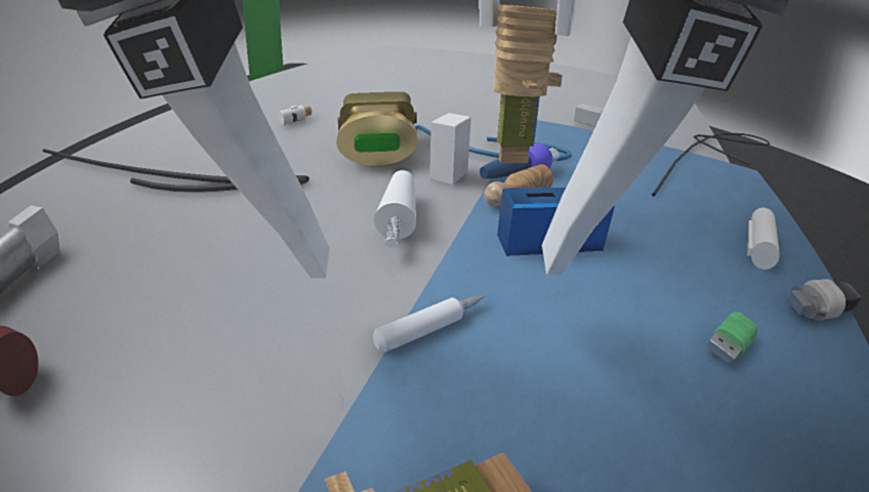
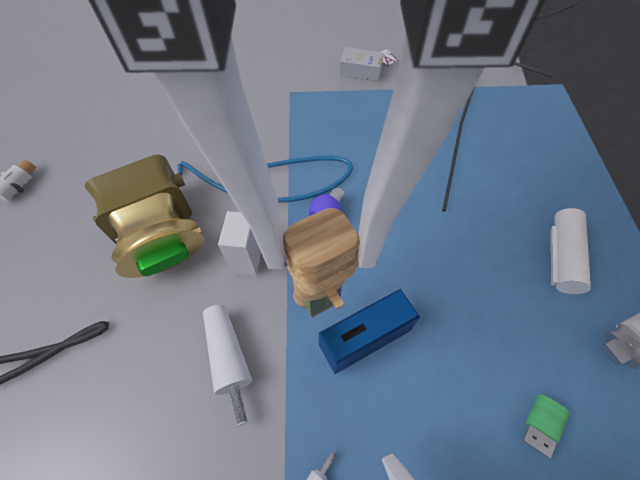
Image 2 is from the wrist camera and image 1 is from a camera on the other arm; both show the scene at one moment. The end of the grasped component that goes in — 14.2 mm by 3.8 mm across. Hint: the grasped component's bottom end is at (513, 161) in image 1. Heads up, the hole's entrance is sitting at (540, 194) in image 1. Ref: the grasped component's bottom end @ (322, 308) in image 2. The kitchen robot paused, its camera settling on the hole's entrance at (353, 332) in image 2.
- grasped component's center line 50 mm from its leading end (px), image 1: (523, 63)
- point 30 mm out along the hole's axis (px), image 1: (549, 136)
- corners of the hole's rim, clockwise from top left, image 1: (525, 193), (552, 192), (555, 196), (527, 197)
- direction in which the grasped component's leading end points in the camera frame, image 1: [-0.02, 0.83, 0.56]
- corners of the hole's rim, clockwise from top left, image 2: (340, 335), (363, 322), (367, 329), (344, 342)
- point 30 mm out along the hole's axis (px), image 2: (358, 314)
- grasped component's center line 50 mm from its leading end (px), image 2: (321, 268)
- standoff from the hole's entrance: 10.6 mm
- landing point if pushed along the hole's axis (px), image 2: (322, 315)
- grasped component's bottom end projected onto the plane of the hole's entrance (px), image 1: (511, 180)
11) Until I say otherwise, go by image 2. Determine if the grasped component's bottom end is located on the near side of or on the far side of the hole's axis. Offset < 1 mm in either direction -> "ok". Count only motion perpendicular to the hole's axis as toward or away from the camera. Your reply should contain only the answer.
far side
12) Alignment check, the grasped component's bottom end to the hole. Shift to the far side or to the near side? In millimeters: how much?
near side, 7.5 mm
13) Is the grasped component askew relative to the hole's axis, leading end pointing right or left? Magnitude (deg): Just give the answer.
0.0 degrees
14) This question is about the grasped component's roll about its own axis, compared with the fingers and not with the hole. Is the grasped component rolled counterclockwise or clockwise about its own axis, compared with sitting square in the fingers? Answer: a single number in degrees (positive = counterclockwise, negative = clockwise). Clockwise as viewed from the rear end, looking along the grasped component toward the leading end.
28.0
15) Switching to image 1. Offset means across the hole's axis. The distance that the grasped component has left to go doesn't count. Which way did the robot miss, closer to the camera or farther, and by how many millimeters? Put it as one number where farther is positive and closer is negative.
+11.9 mm
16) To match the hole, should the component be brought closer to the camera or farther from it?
Closer
